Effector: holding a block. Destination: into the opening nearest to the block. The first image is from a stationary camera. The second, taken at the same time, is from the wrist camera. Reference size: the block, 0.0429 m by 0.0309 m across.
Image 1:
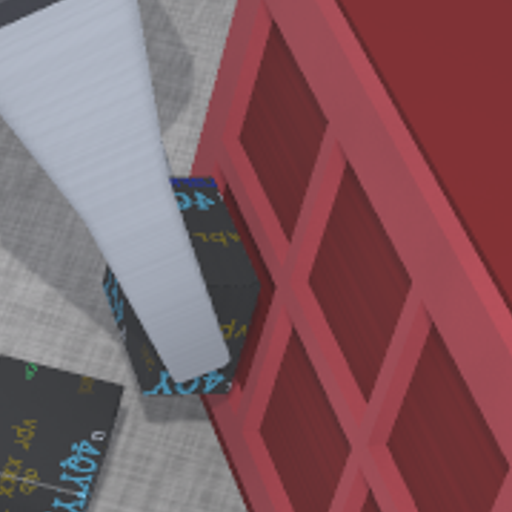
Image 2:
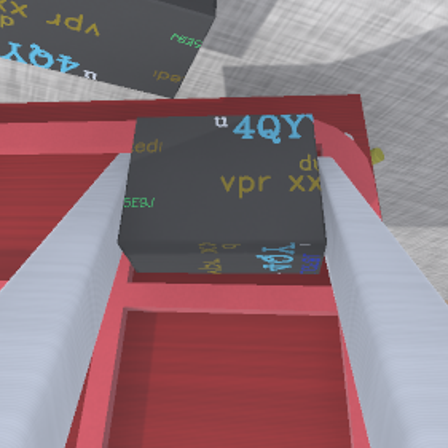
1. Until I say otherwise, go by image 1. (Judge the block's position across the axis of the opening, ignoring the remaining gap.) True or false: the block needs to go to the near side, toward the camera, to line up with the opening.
False

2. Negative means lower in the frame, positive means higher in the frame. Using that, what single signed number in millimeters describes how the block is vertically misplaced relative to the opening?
+1 mm

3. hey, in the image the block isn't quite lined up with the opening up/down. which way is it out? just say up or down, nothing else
up
